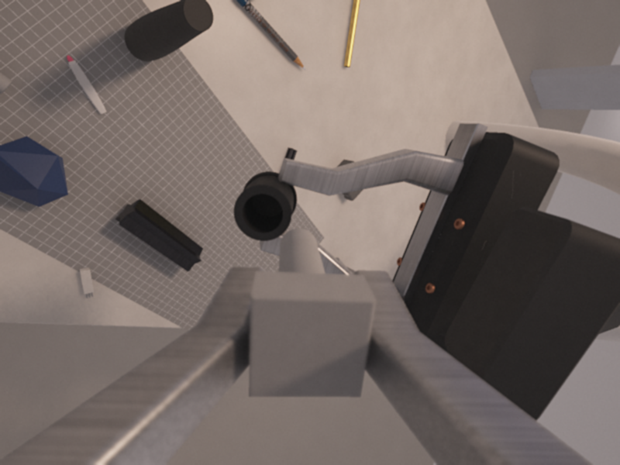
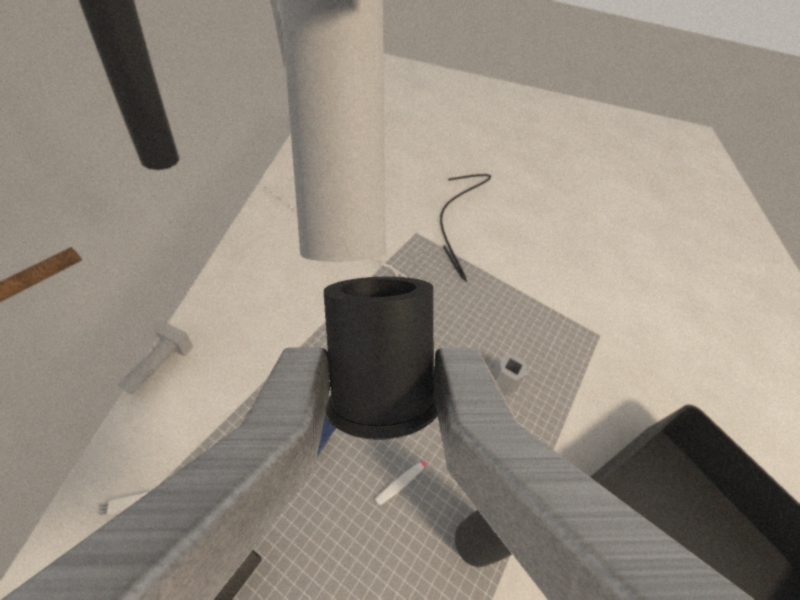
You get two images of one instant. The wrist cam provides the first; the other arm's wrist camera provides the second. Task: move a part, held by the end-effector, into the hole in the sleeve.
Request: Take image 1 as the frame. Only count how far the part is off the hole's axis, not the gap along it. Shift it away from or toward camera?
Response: Toward
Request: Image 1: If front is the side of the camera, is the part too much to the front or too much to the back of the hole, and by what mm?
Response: Too much to the back, 6.2 mm.
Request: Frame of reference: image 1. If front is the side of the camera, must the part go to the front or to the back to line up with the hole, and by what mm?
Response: To the front, 6.2 mm.
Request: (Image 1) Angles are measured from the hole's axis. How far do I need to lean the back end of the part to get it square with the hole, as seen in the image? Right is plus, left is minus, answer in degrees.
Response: -3°
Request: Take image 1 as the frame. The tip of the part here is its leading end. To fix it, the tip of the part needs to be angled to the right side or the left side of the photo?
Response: It needs to be angled to the right side.
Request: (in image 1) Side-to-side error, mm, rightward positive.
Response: 16.2 mm
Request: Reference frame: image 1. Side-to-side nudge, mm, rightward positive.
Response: -16.2 mm
